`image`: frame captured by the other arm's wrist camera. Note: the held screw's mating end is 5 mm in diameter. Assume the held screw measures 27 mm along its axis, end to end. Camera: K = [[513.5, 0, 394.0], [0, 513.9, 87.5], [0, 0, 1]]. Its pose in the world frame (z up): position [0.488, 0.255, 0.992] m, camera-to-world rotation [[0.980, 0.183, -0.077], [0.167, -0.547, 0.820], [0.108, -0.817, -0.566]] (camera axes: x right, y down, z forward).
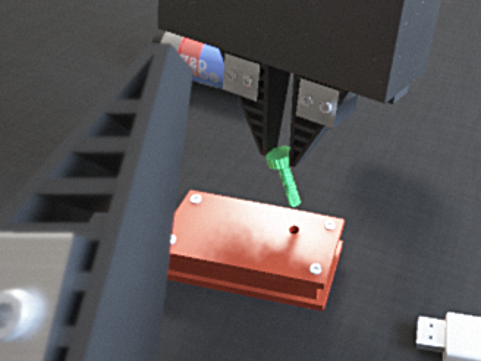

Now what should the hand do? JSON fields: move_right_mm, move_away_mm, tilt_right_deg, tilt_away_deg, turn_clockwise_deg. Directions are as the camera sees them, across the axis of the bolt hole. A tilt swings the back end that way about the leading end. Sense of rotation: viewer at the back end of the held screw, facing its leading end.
{"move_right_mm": -0.3, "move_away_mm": -6.5, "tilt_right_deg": 14, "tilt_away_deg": -13, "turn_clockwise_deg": 0}
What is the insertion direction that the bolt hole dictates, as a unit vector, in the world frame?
[0.00, 0.00, -1.00]
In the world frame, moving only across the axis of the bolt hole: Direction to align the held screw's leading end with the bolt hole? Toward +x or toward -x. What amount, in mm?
1.8 mm +x
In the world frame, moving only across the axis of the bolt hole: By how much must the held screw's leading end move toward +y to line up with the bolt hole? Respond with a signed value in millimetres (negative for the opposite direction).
-6.2
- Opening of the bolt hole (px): [294, 229]
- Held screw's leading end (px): [294, 203]
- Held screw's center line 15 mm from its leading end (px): [286, 176]
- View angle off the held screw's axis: 56.3°
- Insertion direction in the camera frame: [-0.11, 0.82, 0.57]
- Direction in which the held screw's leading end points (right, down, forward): [0.17, 0.89, 0.41]
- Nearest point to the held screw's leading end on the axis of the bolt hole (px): [294, 214]
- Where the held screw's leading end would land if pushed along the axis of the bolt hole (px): [294, 218]
